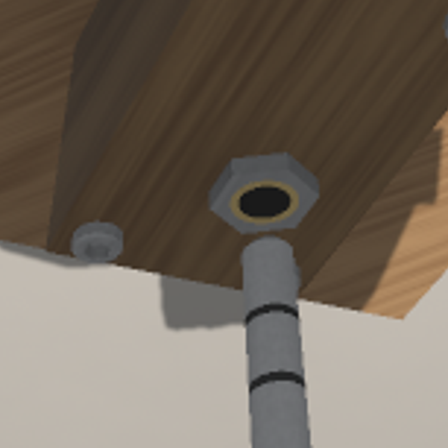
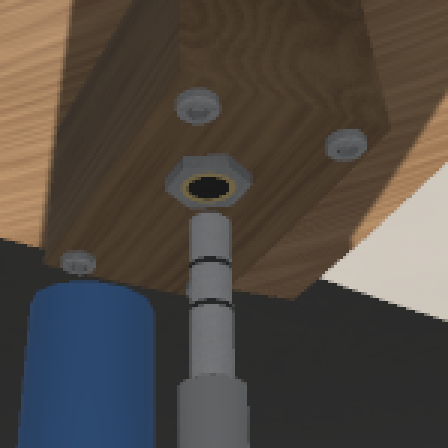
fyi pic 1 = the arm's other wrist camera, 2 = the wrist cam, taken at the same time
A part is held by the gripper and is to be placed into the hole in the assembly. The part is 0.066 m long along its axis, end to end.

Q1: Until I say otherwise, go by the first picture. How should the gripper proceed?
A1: It's lined up and straight, so guide it straight in.
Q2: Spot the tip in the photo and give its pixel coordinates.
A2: x=266, y=246
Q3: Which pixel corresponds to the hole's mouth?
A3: x=264, y=202
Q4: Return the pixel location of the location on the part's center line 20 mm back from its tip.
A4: x=279, y=420
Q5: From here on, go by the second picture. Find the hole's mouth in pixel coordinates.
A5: x=208, y=188
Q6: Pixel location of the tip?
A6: x=209, y=218
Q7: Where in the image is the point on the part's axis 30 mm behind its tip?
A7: x=212, y=386
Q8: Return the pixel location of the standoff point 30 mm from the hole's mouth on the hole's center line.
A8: x=215, y=349
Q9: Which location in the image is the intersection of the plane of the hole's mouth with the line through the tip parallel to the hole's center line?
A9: x=208, y=188
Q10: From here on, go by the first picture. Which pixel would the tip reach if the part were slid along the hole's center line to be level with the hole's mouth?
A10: x=264, y=202
